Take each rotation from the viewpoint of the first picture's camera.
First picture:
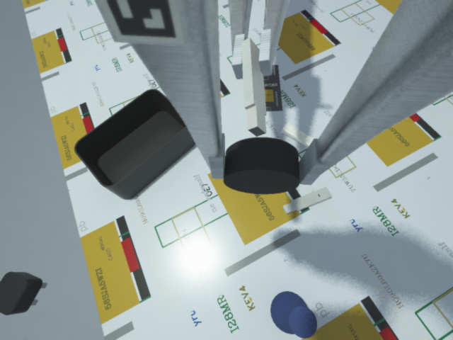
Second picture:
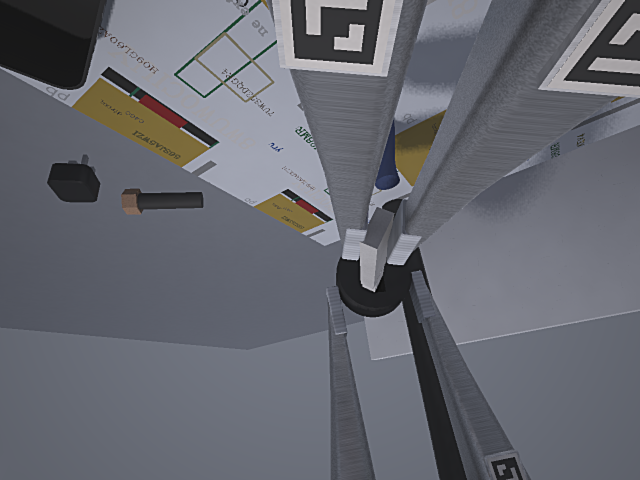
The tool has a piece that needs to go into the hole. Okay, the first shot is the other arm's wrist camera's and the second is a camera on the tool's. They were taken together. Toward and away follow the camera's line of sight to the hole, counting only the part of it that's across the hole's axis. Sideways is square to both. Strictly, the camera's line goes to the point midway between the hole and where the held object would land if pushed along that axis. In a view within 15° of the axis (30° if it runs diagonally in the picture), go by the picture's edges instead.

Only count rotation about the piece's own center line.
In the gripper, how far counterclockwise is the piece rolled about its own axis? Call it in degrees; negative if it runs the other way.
20
